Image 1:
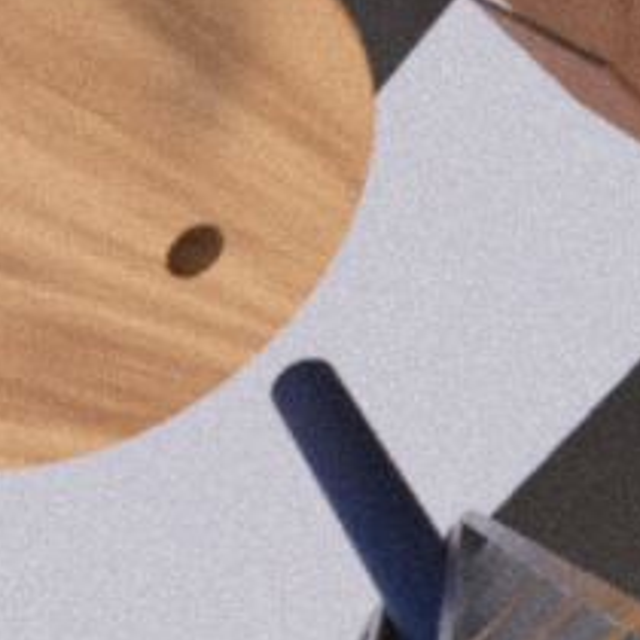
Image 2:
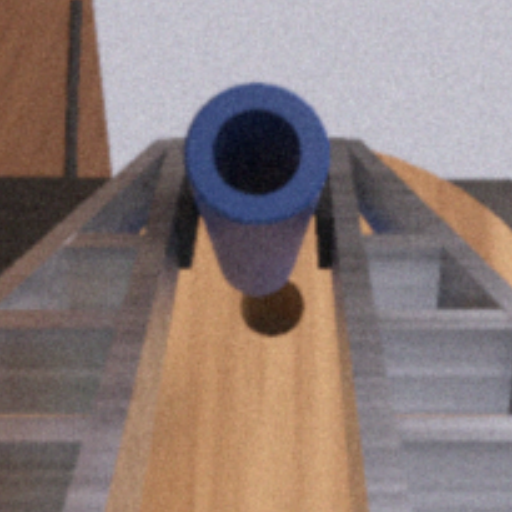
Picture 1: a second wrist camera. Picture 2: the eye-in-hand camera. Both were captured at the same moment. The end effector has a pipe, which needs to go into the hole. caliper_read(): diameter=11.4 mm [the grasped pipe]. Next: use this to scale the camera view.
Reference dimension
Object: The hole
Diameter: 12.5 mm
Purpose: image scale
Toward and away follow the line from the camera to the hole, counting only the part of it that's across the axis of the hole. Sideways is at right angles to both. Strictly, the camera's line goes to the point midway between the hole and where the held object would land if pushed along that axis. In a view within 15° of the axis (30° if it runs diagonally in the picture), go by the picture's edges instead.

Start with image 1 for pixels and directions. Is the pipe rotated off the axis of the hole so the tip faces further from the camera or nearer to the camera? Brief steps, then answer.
If it were straight, the pipe would be seen about 58° from end-on
It's seen about 43° from end-on
Its back end leans 58 - 43 = 15° nearer to the camera, so its tip points further from the camera
Final answer: further
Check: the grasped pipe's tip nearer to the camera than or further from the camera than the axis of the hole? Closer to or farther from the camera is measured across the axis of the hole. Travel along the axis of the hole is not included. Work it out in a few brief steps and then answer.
Image 1: tip at x=304, y=386, hole at x=195, y=251
Image 2: tip at x=256, y=257, hole at x=271, y=305
Let g be the gap along the axis, d the offset away from image 1's camera, and s the offset to the right in image 1
s ≈ -0.3 mm
In image 1 it looks 27.0 mm out along the axis: 0.76 g + 0.65 d = 27.0
In image 2 it looks 7.1 mm out along the axis: 0.35 g + 0.89 d + 0.29 s = 7.1
Solving: g = 43.1 mm, d = -8.9 mm
Final answer: nearer
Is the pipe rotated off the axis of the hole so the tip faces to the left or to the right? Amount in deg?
6 deg right
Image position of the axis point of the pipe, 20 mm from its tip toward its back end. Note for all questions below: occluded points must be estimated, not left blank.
x=351, y=466
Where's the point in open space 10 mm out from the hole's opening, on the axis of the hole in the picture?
x=223, y=285
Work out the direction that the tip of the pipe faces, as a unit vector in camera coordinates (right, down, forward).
[-0.39, -0.61, 0.69]
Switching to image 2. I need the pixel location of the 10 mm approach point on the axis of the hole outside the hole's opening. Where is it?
x=272, y=286
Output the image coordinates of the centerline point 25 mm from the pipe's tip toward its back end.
x=256, y=232
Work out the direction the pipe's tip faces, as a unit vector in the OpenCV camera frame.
[-0.02, 0.20, 0.98]
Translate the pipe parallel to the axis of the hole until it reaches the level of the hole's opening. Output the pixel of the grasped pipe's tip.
x=259, y=347
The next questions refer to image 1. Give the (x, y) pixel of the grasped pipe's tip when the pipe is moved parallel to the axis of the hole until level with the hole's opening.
x=173, y=227
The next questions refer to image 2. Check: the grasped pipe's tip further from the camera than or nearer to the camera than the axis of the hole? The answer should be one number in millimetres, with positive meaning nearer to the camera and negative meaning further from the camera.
8.2
